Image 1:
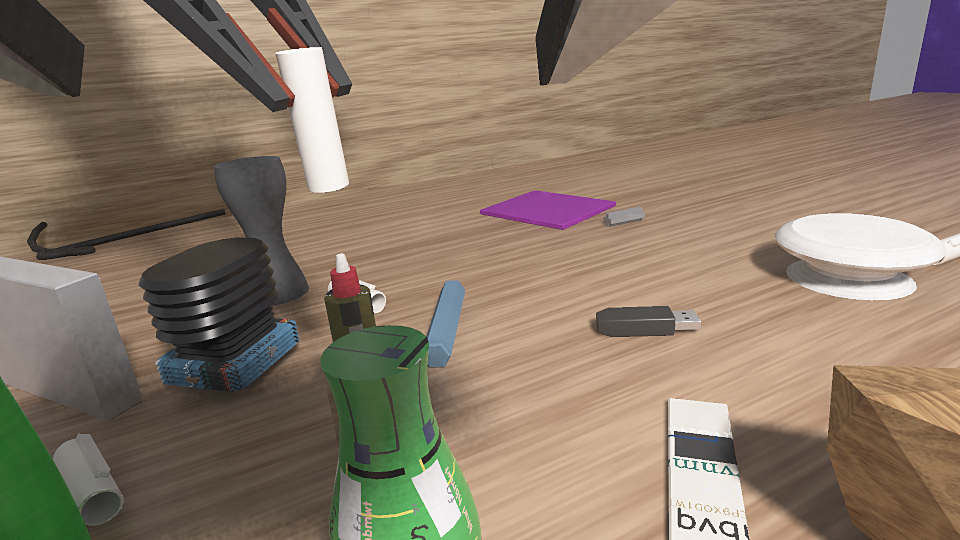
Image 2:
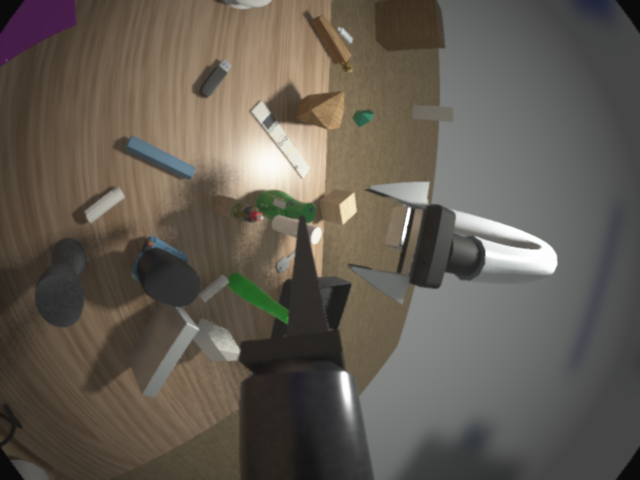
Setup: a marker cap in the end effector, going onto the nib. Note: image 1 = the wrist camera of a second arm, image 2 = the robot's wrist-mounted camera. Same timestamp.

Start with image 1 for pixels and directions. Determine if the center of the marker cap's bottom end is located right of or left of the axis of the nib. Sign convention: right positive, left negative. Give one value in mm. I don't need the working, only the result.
+0.3
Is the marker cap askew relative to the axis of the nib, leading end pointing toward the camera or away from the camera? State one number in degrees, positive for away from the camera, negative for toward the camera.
+6
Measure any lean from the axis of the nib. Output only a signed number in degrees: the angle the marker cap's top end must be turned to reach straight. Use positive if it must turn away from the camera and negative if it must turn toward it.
6
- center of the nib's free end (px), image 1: [340, 255]
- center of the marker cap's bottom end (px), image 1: [328, 186]
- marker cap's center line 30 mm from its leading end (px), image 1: [306, 85]
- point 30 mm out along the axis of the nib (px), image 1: [323, 161]
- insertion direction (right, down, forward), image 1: [0.08, 0.93, 0.37]
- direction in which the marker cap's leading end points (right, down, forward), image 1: [0.08, 0.88, 0.46]
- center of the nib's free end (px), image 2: [262, 217]
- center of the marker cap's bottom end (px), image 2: [277, 222]
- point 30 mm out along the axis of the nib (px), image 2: [285, 225]
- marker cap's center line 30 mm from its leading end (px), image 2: [306, 232]
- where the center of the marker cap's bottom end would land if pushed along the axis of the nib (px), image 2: [260, 217]
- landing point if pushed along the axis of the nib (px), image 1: [340, 253]
